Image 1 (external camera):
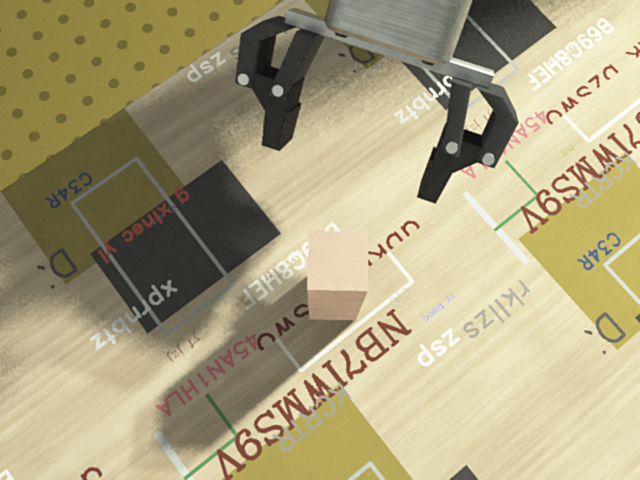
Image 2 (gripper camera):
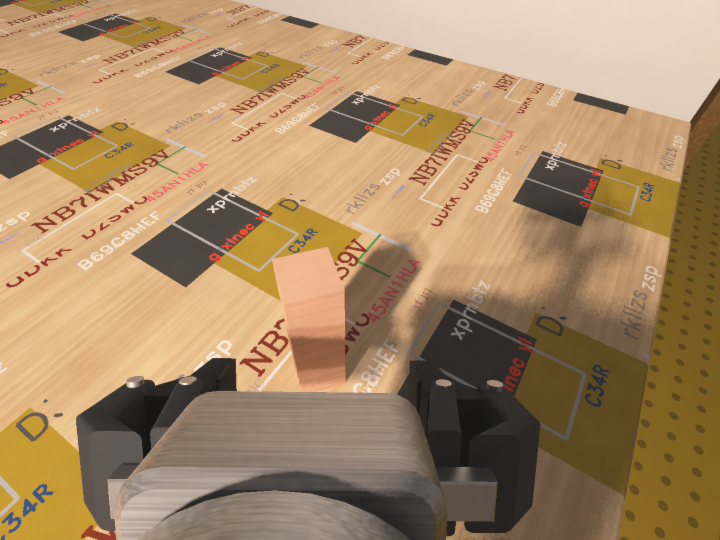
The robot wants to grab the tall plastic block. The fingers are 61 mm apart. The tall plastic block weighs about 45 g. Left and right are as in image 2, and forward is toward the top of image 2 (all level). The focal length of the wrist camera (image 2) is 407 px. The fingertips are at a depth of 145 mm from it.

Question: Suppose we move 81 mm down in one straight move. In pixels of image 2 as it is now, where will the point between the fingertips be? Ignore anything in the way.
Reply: (330, 457)

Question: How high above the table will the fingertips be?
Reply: -8 mm

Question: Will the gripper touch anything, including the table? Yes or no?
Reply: Yes

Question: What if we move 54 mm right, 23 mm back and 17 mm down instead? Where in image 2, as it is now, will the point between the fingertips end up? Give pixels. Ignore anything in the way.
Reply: (474, 472)

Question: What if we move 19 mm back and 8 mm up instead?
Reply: (318, 434)
